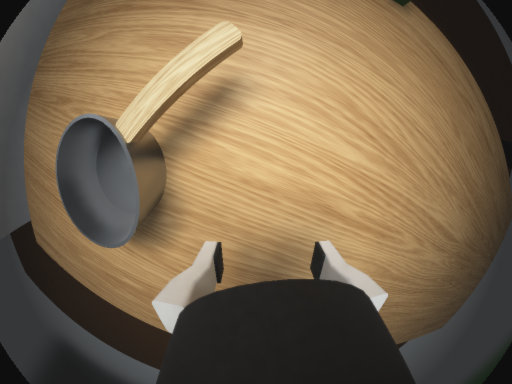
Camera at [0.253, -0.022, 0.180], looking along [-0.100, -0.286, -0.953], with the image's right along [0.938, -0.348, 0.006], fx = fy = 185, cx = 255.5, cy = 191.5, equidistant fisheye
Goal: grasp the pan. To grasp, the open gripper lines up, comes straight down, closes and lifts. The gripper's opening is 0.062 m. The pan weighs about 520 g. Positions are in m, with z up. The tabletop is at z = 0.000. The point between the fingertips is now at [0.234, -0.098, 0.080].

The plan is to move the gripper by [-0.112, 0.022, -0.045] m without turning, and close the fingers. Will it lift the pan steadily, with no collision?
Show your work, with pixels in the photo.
Open fingertips: [131, 235] and [180, 240]
Their height above the table: 0.034 m
Way in: a finger hits the pan at [114, 243].
Answer: No
